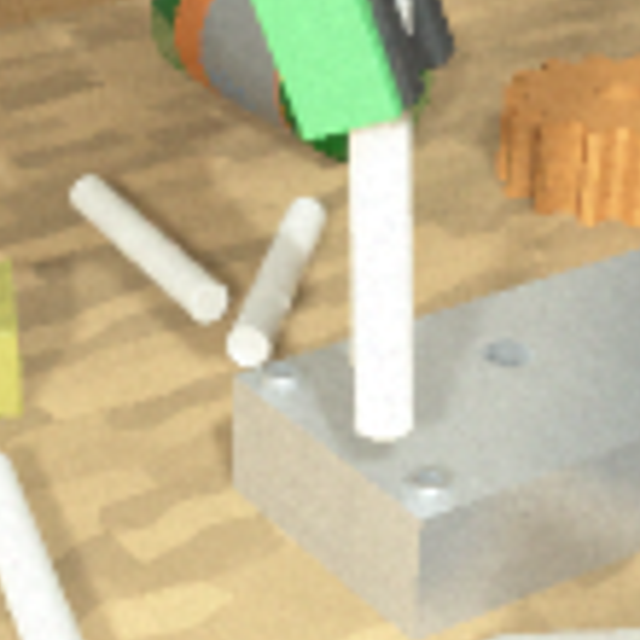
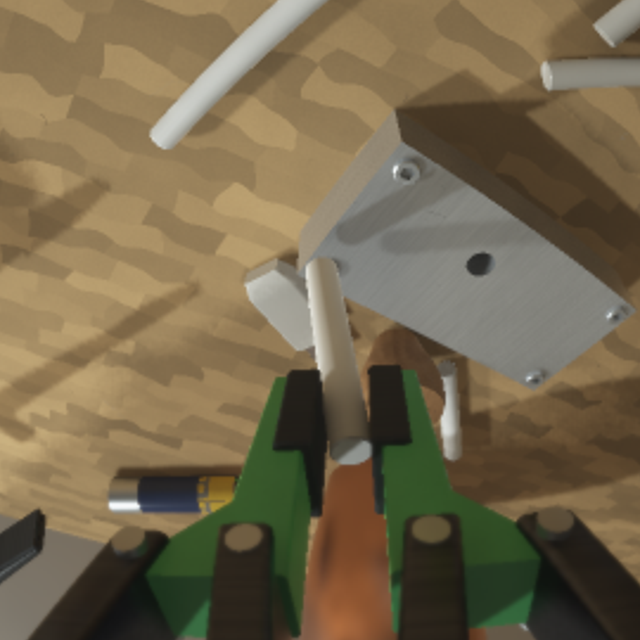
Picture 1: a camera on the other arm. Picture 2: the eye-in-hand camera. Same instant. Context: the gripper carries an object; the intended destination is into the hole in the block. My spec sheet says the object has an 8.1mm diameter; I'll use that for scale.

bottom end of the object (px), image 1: (384, 428)
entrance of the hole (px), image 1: (507, 353)
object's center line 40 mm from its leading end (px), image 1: (379, 146)
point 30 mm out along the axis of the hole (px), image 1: (523, 177)
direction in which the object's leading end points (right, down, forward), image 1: [0.07, 0.92, 0.39]
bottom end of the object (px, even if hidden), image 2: (321, 269)
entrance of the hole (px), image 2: (480, 264)
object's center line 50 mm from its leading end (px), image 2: (345, 414)
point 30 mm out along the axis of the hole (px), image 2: (503, 341)
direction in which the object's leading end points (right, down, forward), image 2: [-0.17, -0.73, 0.66]
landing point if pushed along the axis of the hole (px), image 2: (321, 249)
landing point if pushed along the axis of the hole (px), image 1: (381, 480)
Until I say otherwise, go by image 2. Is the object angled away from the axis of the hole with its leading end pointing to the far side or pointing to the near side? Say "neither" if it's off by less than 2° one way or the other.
far side
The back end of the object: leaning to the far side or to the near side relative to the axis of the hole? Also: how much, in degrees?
near side, 4.4°
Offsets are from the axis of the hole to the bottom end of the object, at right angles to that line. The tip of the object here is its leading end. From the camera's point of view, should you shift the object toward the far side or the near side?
The far side
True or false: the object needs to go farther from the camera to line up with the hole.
True
